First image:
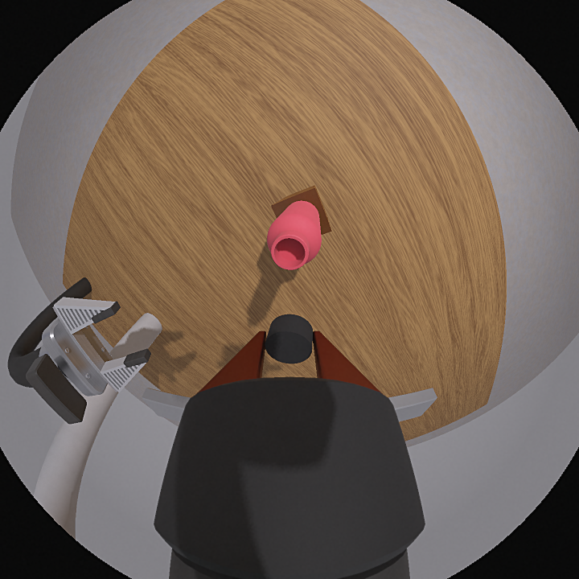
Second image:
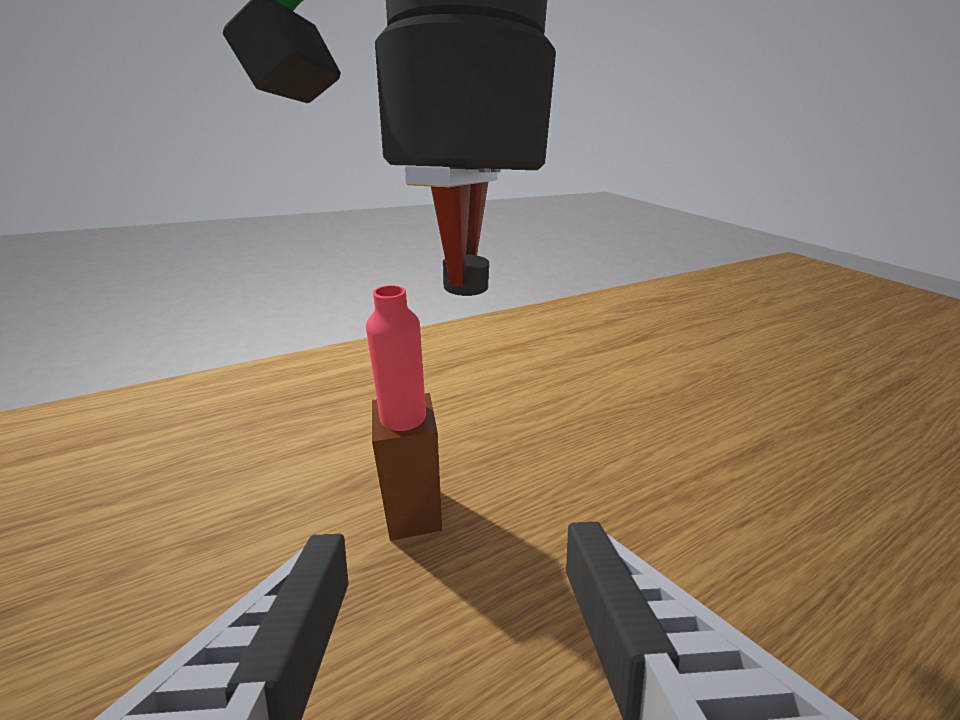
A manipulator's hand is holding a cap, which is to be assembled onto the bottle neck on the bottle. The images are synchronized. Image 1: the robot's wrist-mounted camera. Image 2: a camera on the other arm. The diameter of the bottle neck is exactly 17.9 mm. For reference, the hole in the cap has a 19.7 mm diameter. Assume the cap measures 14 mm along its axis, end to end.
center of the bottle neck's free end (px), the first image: [289, 253]
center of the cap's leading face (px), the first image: [291, 330]
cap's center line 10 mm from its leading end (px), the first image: [289, 343]
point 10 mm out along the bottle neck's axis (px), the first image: [286, 261]
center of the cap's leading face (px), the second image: [465, 286]
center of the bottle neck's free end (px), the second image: [389, 291]
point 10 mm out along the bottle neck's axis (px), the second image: [387, 273]
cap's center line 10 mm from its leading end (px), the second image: [466, 268]
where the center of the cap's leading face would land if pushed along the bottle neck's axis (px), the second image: [465, 297]
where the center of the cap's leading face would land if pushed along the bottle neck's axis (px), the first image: [292, 323]

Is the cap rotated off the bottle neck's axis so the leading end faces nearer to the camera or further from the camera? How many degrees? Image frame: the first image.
0 deg

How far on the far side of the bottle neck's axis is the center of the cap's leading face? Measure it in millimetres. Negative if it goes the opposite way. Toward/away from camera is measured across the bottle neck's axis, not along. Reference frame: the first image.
+41.4

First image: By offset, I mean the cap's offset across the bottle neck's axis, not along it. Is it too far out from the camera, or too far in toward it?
Too far out from the camera, 41.4 mm.
